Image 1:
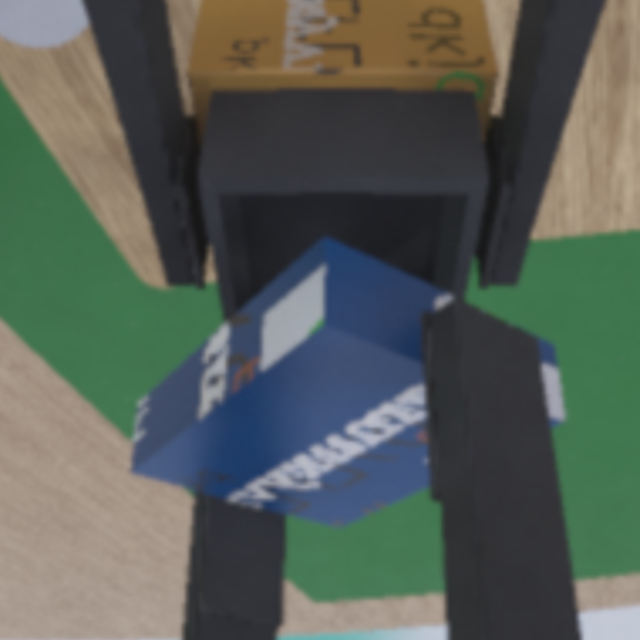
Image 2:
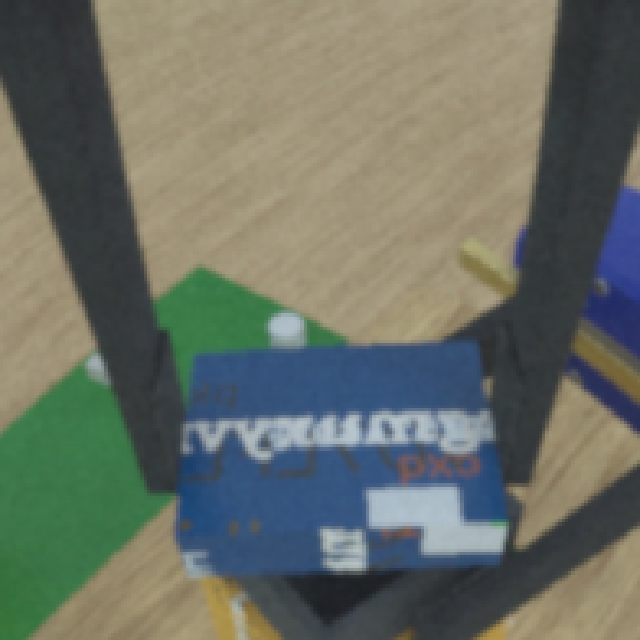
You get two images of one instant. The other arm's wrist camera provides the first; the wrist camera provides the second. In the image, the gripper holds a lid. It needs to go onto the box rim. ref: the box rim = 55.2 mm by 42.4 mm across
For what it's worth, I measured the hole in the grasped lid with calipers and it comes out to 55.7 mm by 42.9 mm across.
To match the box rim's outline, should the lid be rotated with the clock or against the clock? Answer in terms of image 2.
against

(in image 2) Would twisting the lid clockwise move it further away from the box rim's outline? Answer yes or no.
Yes

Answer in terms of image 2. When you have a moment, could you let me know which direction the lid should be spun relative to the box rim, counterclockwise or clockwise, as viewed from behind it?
Counterclockwise

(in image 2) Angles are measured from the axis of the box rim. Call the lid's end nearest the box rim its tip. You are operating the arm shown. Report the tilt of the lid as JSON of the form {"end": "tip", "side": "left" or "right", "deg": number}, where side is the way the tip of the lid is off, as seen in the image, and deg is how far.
{"end": "tip", "side": "right", "deg": 2}

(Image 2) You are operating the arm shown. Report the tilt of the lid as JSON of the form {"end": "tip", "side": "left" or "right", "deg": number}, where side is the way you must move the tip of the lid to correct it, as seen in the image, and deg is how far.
{"end": "tip", "side": "left", "deg": 2}

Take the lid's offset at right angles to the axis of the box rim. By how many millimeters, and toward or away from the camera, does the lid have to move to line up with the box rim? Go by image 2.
2 mm away from the camera.

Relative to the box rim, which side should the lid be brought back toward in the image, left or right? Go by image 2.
Right

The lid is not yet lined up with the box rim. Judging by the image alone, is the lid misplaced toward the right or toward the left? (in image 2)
Toward the left
